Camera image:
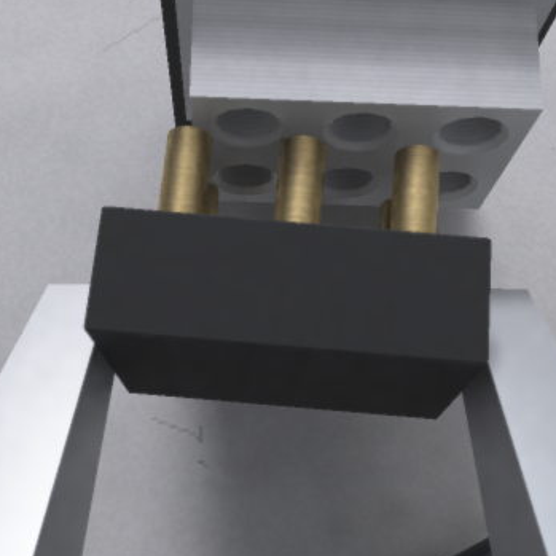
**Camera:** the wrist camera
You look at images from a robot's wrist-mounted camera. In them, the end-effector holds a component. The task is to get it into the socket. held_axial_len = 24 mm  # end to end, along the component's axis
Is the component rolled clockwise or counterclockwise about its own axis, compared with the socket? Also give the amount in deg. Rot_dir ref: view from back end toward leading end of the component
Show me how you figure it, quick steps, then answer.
Across its leading end, its midline runs from (180, 163) to (423, 183)
Matched to the socket, that would run from (180, 161) to (422, 186)
So it's rolled about 3° counterclockwise
Answer: 3° counterclockwise
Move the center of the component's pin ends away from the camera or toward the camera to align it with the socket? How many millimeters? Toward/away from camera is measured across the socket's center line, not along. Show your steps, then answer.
Leading end at (301, 173), socket at (352, 159)
Gap along the axis ≈ 2.3 mm
Pushed straight in, it lands at (301, 155)
Its miss has a component of 5.3 px toward the camera
Scale that way ≈ 4.27 px/mm
Offset = 5.3 / 4.27 = 1.2 mm
Answer: 1.2 mm away
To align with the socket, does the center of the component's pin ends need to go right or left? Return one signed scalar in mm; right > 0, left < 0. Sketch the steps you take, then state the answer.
Leading end at (301, 173), socket at (352, 159)
Gap along the axis ≈ 2.3 mm
Pushed straight in, it lands at (301, 155)
Its miss has a component of 50.6 px left
Scale that way ≈ 8.85 px/mm
Offset = 50.6 / 8.85 = 5.7 mm
Answer: 5.7
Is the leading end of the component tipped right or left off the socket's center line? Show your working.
Leading end at (301, 173)
20 mm back along its center line: (286, 344)
If it were straight, that would be at (301, 345)
The difference has a component of 14.7 px left
At about 9.43 px/mm, that's 14.7 / 9.43 = 1.6 mm
Its back end leans asin(1.6 / 20) = 5° that way, so its leading end points right
Answer: Right
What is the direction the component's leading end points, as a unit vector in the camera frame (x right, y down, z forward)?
[0.09, -0.96, 0.26]
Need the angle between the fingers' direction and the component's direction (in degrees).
33
